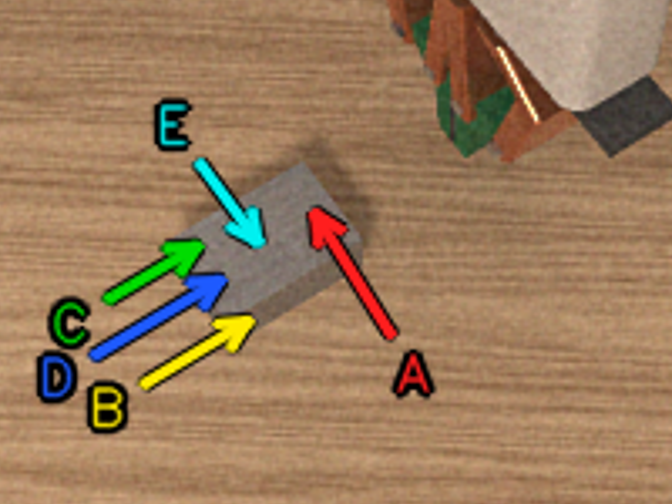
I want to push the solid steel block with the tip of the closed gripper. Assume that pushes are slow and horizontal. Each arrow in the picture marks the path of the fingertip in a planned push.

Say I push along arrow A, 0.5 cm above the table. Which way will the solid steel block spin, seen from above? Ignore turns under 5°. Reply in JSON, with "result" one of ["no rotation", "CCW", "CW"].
{"result": "CCW"}
